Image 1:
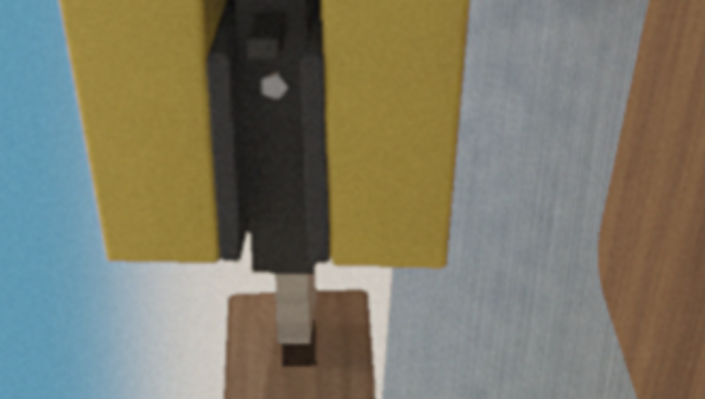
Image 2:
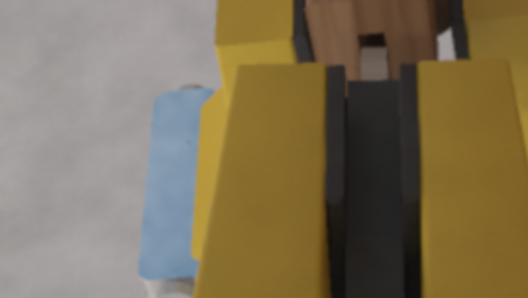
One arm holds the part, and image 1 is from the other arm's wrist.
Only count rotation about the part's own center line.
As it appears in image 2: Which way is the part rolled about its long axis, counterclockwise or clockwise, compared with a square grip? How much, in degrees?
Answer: 0.0°
